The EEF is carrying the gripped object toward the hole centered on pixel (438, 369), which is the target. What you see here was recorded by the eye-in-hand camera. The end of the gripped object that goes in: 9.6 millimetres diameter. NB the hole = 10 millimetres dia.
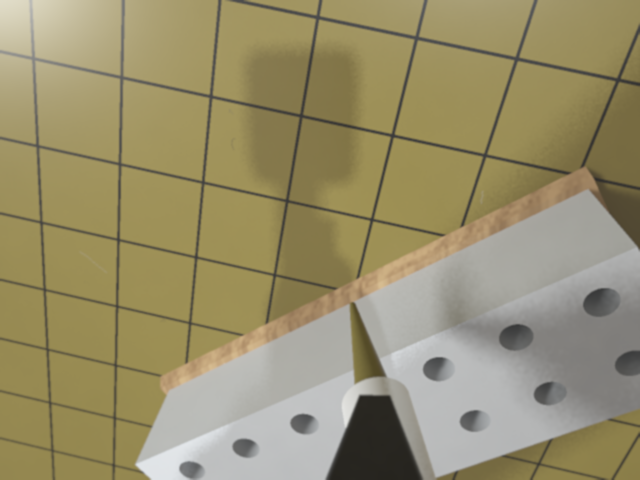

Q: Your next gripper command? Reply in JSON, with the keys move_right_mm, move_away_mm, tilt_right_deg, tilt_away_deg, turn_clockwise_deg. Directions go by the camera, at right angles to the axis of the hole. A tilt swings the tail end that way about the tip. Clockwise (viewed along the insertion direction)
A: {"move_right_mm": 24.8, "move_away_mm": 25.9, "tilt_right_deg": -10, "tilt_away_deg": -3, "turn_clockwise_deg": 0}
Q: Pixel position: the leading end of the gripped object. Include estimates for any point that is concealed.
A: (352, 304)
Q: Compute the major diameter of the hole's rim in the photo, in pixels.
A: 33
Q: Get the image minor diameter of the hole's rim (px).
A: 24
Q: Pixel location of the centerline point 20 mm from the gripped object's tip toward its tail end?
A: (363, 350)
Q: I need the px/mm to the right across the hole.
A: 3.3
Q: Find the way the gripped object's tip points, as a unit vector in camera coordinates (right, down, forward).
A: [-0.10, -0.50, 0.86]
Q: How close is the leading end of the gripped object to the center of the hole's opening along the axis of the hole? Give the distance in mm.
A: 0 mm
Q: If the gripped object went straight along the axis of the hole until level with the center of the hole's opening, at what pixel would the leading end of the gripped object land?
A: (352, 303)
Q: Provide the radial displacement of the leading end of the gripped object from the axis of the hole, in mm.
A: 36
